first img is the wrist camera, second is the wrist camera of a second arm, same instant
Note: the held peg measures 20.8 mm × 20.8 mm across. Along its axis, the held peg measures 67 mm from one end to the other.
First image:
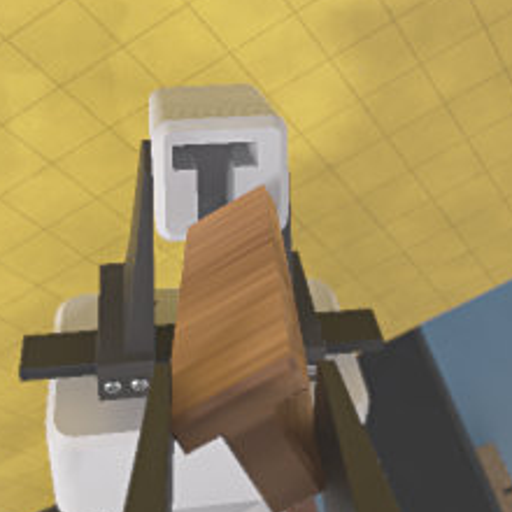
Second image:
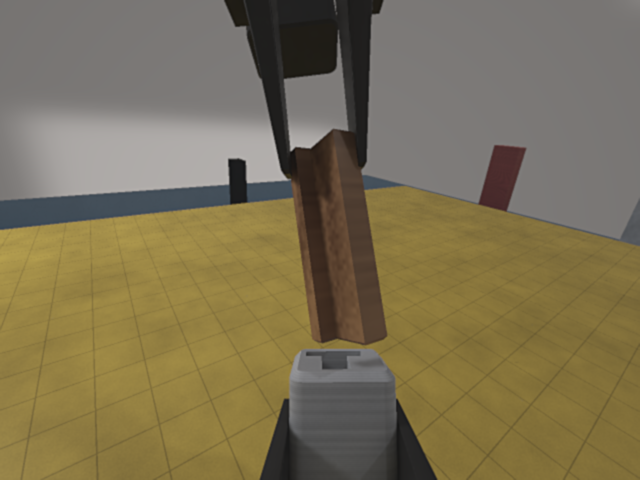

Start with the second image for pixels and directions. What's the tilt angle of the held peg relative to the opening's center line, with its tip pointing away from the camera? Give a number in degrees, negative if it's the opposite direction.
1
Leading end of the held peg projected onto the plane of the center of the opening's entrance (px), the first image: [241, 223]
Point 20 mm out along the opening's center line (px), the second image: [334, 302]
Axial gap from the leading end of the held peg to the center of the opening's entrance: 10 mm
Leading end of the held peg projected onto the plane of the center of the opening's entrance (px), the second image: [355, 368]
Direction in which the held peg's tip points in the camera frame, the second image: [0.14, 0.99, -0.10]
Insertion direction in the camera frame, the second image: [0.00, 0.99, -0.10]
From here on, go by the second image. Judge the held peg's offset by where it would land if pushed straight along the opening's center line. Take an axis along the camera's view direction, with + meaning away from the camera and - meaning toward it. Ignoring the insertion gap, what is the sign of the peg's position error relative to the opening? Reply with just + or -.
-
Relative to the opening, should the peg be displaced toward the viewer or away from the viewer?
Away from the viewer
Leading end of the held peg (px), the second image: [355, 338]
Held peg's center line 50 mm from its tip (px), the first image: [258, 374]
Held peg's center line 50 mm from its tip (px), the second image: [333, 190]
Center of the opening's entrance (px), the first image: [216, 184]
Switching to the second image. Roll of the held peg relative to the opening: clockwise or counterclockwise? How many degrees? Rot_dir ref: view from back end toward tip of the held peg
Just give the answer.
Counterclockwise, 31°
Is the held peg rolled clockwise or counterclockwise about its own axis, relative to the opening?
Counterclockwise
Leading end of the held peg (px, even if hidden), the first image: [247, 239]
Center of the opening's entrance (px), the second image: [335, 359]
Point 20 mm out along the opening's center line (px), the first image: [227, 217]
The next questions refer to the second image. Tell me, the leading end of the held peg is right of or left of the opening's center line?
Right
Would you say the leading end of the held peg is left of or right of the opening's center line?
Right
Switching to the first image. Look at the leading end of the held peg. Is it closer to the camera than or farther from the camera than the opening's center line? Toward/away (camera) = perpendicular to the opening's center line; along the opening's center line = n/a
Farther
